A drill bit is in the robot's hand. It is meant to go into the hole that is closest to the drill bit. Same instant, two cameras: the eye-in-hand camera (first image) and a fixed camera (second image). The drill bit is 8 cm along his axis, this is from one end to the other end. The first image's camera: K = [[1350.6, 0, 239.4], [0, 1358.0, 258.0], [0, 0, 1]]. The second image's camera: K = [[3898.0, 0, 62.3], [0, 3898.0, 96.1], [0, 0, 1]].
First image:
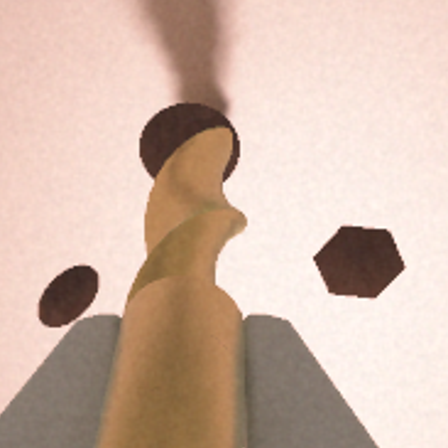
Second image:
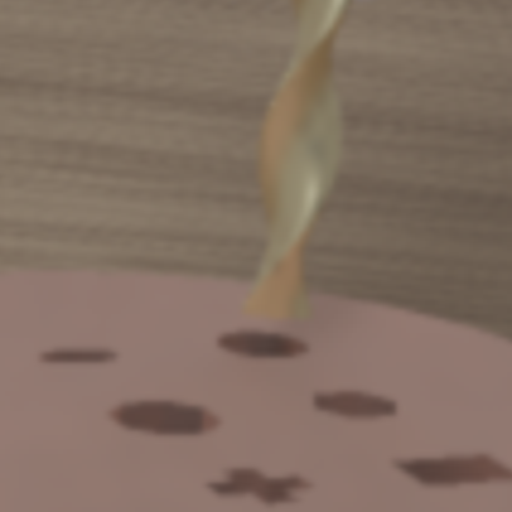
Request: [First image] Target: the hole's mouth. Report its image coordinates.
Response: (189, 149)
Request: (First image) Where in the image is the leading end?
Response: (202, 165)
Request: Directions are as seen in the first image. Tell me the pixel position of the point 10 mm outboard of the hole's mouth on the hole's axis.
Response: (186, 190)
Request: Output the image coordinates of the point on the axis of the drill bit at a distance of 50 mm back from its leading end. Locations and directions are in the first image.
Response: (179, 361)
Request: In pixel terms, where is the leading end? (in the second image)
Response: (276, 315)
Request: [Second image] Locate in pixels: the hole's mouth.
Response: (262, 344)
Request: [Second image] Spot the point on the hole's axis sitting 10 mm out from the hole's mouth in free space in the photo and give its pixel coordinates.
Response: (267, 270)
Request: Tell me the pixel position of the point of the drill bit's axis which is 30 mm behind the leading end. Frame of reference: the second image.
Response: (308, 86)
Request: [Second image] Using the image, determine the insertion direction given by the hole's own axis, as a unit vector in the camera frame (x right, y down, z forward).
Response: [-0.06, 0.97, 0.22]
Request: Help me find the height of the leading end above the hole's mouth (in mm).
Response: 4.2 mm
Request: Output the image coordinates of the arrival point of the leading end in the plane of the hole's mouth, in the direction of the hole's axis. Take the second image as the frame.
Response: (273, 346)
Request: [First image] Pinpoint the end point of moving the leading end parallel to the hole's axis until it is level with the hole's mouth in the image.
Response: (203, 148)
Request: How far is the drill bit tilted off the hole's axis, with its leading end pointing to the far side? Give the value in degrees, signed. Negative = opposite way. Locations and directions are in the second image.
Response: -9
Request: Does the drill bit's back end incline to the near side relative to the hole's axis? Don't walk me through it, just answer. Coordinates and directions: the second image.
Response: No
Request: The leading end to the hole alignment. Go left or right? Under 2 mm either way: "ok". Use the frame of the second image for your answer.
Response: ok
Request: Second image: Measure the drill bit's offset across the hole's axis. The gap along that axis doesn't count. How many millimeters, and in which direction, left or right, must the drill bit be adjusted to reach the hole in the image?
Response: 1.5 mm, left
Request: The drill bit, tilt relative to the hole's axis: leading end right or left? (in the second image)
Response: Left
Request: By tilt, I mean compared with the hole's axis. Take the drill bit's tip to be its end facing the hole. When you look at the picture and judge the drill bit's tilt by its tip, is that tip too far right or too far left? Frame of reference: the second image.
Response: The tip is too far left.
